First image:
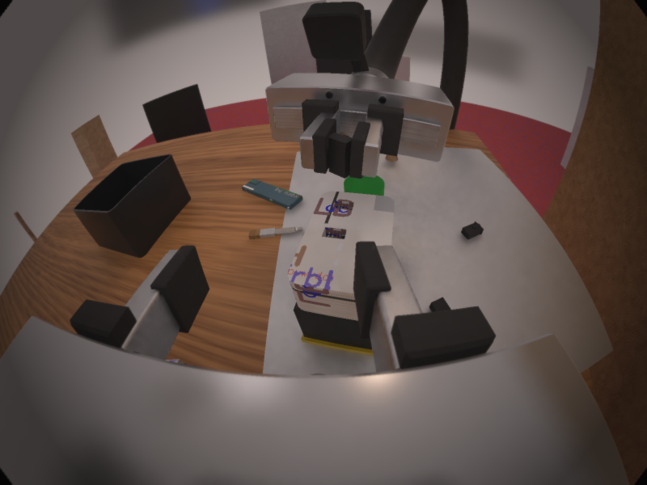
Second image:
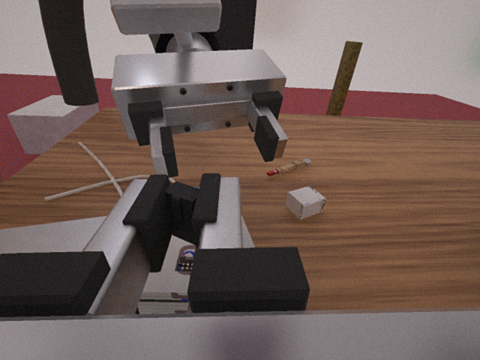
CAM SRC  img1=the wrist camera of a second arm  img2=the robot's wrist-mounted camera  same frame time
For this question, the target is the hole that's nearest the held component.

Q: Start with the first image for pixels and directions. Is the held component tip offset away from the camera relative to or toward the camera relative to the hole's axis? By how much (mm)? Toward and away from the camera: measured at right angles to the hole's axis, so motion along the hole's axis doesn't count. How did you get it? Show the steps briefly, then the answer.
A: The first image: bottom at (340, 173), hole at (343, 204)
The second image: bottom at (189, 235), hole at (189, 264)
Let g be the gap along the axis, d the offset away from the first image's camera, and s the offset to the right in the first image
s ≈ -0.7 mm
In the first image it looks 17.3 mm out along the axis: 0.79 g + 0.61 d = 17.3
In the second image it looks 10.4 mm out along the axis: 0.6 g - 0.8 d = 10.4
Solving: g = 20.2 mm, d = 2.2 mm
=> 2.2 mm away
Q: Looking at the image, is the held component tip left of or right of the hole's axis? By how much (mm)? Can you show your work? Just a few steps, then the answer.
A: Bottom at (340, 173), hole at (343, 204)
Gap along the axis ≈ 20.2 mm
Pushed straight in, it lands at (342, 202)
Its miss has a component of 1.2 px left
Scale that way ≈ 1.72 px/mm
Offset = 1.2 / 1.72 = 0.7 mm
=> 0.7 mm left
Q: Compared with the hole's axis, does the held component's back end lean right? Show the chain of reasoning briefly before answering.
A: Bottom at (340, 173)
20 mm back along its center line: (340, 139)
If it were straight, that would be at (338, 138)
The difference has a component of 1.8 px right
At about 2.04 px/mm, that's 1.8 / 2.04 = 0.9 mm
Its back end leans asin(0.9 / 20) = 3° that way, so its bottom points left
=> yes
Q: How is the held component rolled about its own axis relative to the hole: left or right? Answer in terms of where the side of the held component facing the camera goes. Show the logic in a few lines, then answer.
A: Across its bottom, its midline runs from (332, 169) to (348, 176)
Matched to the hole, that would run from (330, 171) to (350, 174)
So it's rolled about 28° left
=> left
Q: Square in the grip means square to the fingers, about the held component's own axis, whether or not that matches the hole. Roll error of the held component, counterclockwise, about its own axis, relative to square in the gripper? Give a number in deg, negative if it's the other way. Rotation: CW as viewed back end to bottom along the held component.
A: -28
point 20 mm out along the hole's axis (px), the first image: (342, 175)
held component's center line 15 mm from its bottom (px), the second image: (185, 204)
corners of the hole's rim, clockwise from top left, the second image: (177, 256), (204, 257), (202, 271), (174, 271)
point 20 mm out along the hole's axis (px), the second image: (187, 231)
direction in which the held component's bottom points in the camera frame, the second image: [-0.01, 0.86, 0.51]
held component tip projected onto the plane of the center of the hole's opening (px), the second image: (191, 268)
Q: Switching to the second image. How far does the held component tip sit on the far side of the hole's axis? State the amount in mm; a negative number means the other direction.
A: -2.1
